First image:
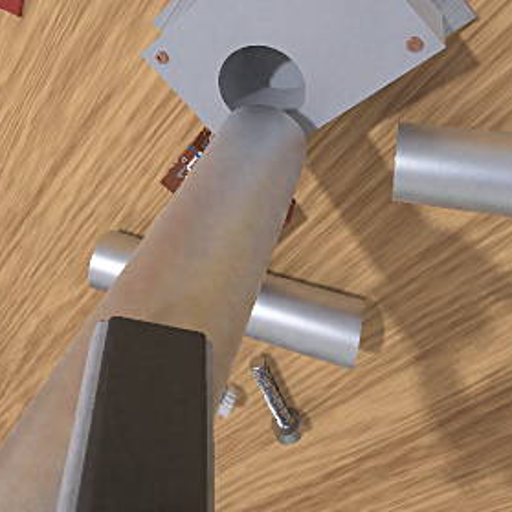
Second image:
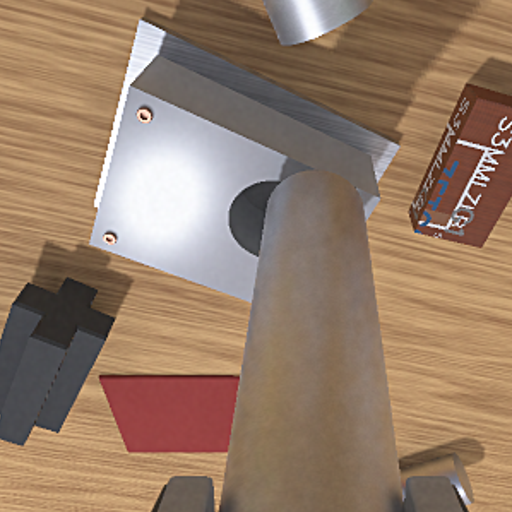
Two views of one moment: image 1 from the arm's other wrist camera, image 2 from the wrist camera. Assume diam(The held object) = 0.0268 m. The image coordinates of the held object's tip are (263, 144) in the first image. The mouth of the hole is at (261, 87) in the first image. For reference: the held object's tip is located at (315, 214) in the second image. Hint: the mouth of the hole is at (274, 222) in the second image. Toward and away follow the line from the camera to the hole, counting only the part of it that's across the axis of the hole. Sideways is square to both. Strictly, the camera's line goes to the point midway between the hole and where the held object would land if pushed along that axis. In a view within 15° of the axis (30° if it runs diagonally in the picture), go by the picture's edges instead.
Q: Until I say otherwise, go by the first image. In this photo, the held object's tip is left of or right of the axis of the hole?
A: Right
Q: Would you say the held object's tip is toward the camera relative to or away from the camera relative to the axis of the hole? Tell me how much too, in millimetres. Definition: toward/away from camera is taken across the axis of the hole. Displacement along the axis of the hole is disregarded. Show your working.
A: The first image: leading end at (263, 144), hole at (261, 87)
The second image: leading end at (315, 214), hole at (274, 222)
Let g be the gap along the axis, d the offset away from the first image's camera, and s the offset to the right in the first image
s ≈ 8.6 mm
In the first image it looks 14.4 mm out along the axis: 0.49 g + 0.87 d - 0.05 s = 14.4
In the second image it looks -3.3 mm out along the axis: 0.52 g - 0.07 d - 0.85 s = -3.3
Solving: g = 9.3 mm, d = 11.8 mm
=> 11.8 mm away
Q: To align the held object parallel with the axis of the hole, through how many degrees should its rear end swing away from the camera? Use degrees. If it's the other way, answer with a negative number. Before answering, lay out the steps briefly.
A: Leading end at (263, 144)
50 mm back along its center line: (205, 257)
If it were straight, that would be at (206, 261)
The difference has a component of 2.3 px toward the camera
At about 3.23 px/mm, that's 2.3 / 3.23 = 0.7 mm
Its rear end leans asin(0.7 / 50) = 1° that way, so its leading end points away from the camera
=> +1
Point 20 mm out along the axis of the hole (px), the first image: (242, 118)
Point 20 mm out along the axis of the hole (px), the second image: (269, 261)
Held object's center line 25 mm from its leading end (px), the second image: (314, 270)
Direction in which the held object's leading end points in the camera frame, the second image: [0.03, -0.63, 0.77]
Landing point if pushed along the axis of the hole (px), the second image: (314, 198)
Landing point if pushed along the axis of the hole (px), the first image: (270, 129)
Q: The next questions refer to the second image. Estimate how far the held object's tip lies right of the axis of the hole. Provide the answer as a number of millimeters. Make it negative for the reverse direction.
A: +11.6
